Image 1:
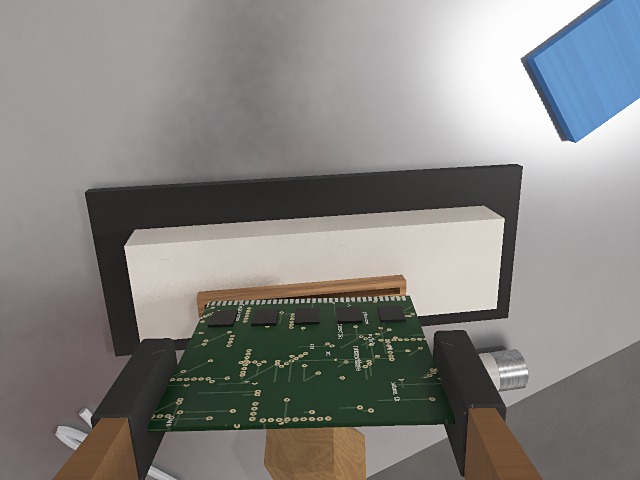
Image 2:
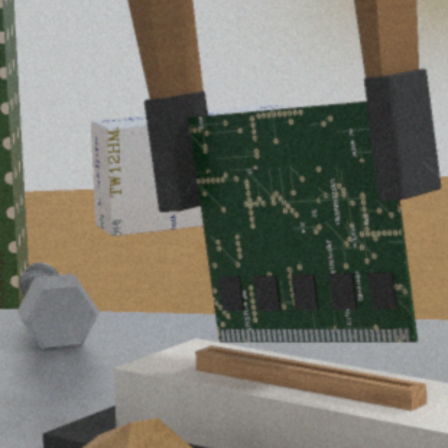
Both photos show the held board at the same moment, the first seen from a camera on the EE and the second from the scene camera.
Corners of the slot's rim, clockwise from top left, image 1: (205, 304), (399, 287), (398, 294), (206, 311)
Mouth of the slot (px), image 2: (306, 366)
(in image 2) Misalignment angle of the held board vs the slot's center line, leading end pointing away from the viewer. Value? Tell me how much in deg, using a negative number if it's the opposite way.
-6
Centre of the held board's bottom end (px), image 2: (315, 342)
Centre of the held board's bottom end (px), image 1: (309, 300)
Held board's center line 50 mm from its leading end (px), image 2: (292, 174)
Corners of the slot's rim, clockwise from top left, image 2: (207, 350), (213, 348), (413, 384), (407, 386)
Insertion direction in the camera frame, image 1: [-0.14, -0.33, 0.93]
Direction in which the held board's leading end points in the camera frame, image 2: [0.13, 0.99, 0.07]
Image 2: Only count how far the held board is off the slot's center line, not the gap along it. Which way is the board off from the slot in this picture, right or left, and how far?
Right, 2.6 mm
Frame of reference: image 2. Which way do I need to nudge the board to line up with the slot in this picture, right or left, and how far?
Left, 2.6 mm
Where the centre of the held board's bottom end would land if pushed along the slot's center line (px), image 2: (315, 365)
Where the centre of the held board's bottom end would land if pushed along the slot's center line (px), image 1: (307, 292)
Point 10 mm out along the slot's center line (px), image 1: (307, 311)
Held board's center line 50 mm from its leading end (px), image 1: (304, 379)
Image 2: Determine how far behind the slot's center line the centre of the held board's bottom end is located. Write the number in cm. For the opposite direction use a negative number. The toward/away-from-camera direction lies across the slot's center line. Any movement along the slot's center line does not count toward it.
0.15
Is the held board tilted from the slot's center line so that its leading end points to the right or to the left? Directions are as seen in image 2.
Right
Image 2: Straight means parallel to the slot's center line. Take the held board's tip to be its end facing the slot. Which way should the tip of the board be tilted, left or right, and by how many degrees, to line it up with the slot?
Left, 6 degrees
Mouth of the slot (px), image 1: (304, 299)
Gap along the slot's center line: 0.70 cm
